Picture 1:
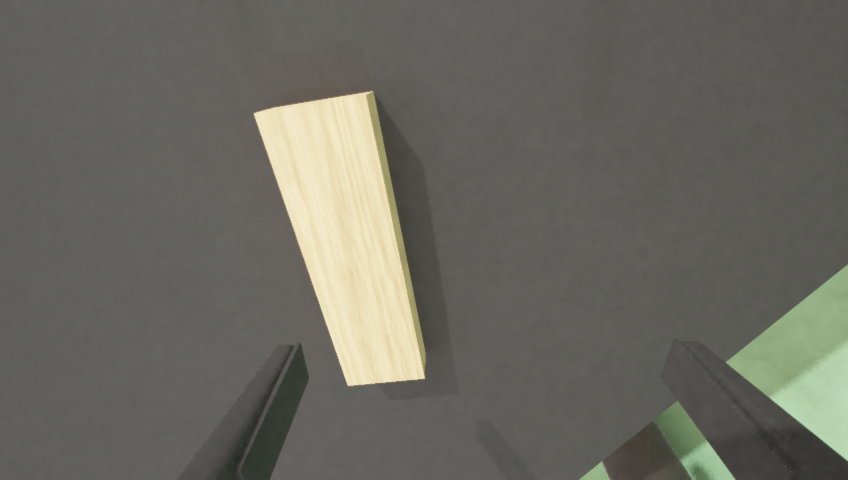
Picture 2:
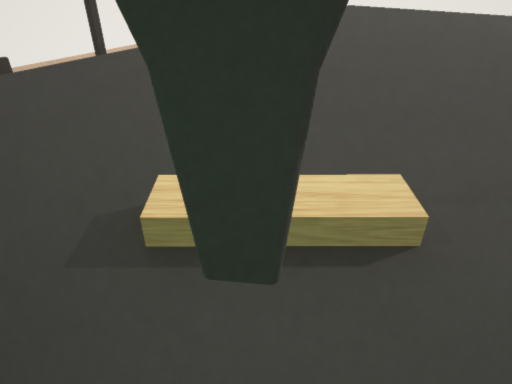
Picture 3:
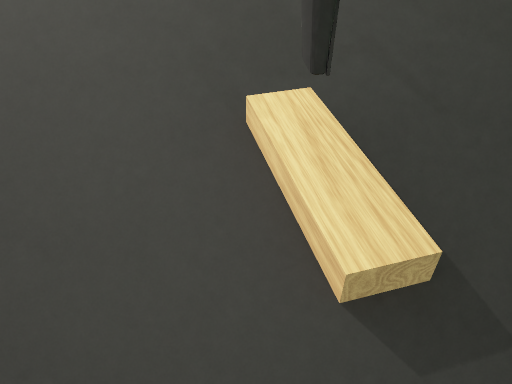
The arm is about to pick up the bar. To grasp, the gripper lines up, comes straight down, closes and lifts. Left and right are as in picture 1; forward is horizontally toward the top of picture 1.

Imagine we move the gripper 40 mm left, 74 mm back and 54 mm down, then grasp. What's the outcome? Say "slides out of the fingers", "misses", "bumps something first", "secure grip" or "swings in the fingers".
misses

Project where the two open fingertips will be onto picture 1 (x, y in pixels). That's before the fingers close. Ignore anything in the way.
[282, 388] and [475, 387]
